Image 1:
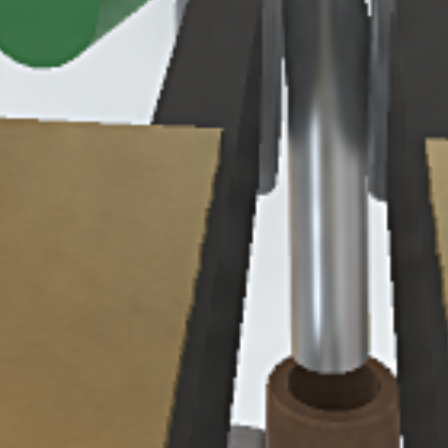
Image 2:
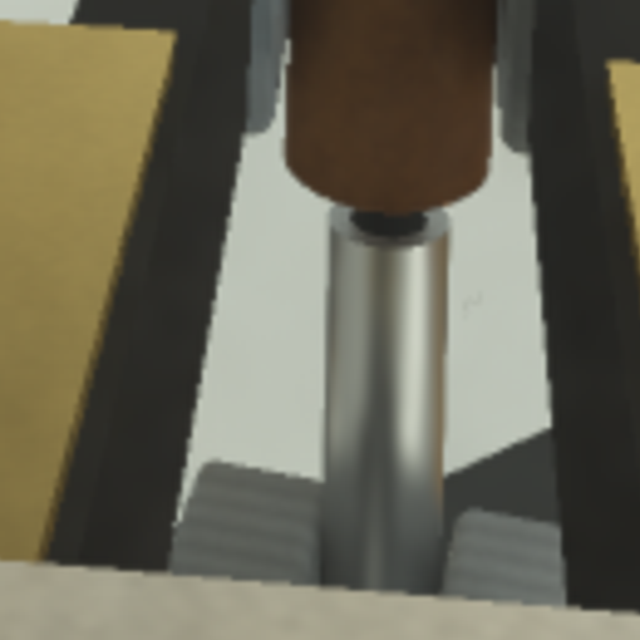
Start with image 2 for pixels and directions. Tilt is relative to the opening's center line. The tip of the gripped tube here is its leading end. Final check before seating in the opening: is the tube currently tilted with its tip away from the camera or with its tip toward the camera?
It is tilted with its tip 2° away from the camera.
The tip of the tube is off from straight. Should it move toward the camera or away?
toward
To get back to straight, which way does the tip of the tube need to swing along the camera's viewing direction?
Toward the camera
